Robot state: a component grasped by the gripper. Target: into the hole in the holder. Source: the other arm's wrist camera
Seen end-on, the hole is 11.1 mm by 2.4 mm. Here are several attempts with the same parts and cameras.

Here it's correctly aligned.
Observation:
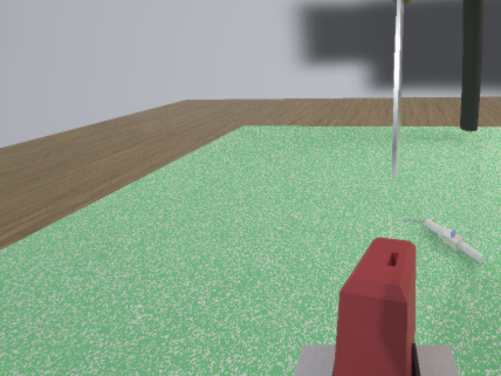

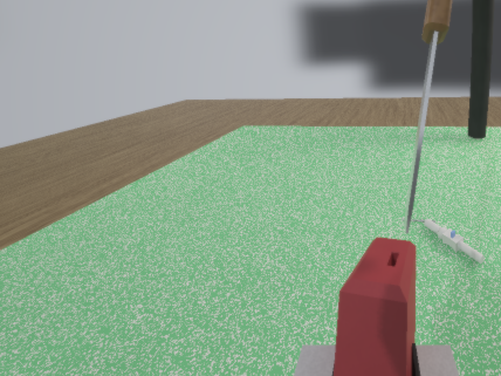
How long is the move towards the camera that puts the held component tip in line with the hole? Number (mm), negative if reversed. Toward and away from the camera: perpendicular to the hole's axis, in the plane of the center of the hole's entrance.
-1.4
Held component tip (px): [405, 230]
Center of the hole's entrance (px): [393, 258]

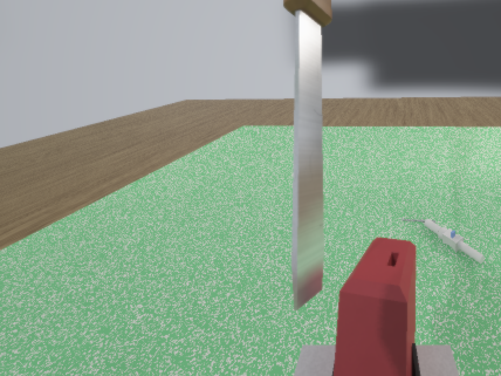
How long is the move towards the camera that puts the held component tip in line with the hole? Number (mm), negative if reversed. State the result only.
-26.8
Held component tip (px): [309, 299]
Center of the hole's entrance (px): [393, 258]

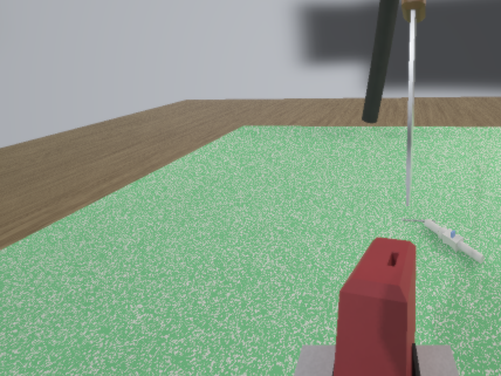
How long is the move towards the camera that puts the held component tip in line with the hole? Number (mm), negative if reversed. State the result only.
3.0
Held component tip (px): [408, 203]
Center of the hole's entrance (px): [393, 258]

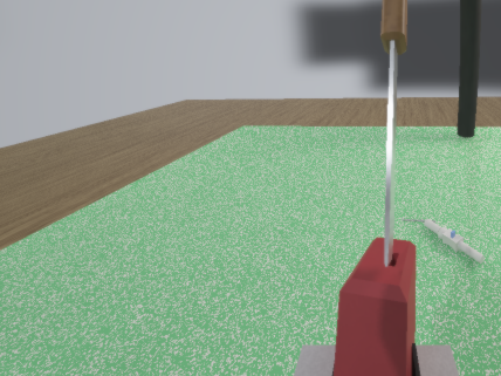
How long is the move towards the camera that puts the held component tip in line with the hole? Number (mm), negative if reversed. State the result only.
-11.6
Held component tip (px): [388, 262]
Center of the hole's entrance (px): [393, 258]

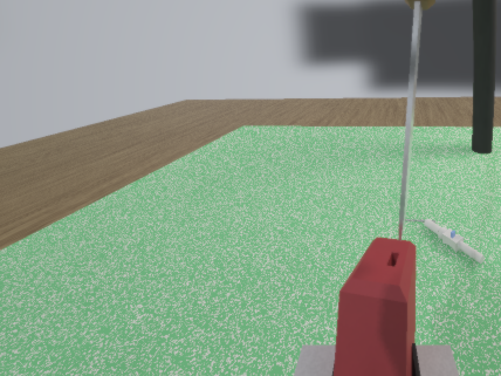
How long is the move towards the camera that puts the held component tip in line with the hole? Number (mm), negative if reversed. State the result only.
-2.8
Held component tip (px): [401, 231]
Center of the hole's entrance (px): [393, 258]

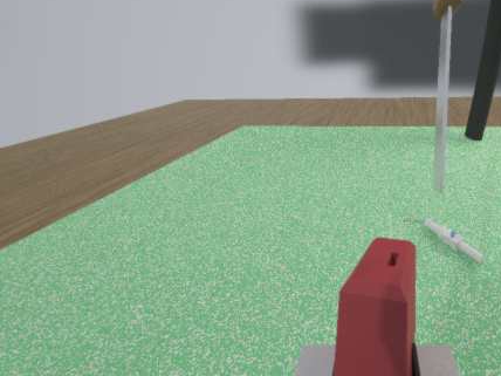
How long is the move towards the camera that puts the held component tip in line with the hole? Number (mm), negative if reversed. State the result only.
6.1
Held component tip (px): [437, 191]
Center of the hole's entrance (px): [393, 258]
